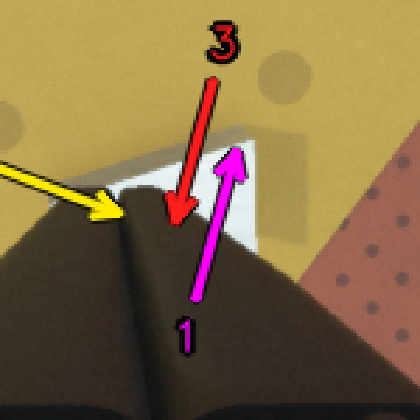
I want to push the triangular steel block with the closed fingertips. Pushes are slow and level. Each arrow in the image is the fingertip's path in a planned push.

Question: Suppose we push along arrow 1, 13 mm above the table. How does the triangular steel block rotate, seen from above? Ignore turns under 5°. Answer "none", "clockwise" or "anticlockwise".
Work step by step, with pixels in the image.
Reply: The push goes from (196, 298) to (235, 153).
In the image, it goes mostly up.
The center of mass is at (181, 190). Projected to the push's height, it's at (182, 194).
The push's line passes right of the center of mass.
Pushing up, right of the center of mass, turns it counterclockwise.
Answer: anticlockwise
